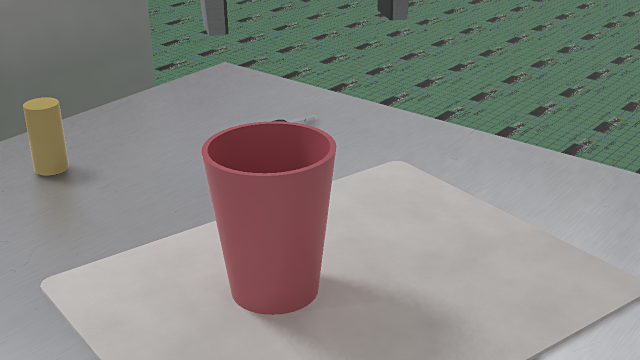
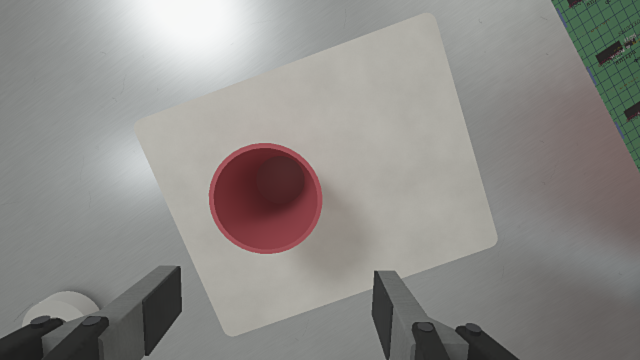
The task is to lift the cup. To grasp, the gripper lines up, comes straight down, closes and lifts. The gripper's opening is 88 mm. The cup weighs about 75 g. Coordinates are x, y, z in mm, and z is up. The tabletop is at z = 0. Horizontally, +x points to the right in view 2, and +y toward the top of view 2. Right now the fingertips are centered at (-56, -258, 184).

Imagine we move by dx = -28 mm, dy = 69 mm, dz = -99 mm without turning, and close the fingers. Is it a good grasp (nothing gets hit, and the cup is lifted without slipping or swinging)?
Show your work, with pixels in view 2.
Open fingertips: (194, 136) and (313, 140)
Their height above the table: 85 mm
Way in: clear.
The fingers overlap it by 17 mm from their tips.
They only catch its edge, so the first finger pushes it aside.
Answer: No

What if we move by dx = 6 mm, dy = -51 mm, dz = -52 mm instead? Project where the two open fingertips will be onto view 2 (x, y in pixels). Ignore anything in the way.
(229, 322) and (364, 324)

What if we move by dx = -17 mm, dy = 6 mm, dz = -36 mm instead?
(178, 247) and (332, 250)

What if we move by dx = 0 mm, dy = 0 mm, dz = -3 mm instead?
(184, 285) and (371, 289)

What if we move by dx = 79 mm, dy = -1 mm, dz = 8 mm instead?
(356, 298) and (553, 302)

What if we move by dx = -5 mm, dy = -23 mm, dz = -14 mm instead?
(186, 317) and (356, 320)

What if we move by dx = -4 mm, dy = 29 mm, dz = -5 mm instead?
(173, 224) and (363, 229)

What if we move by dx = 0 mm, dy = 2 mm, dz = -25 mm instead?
(201, 262) and (363, 266)
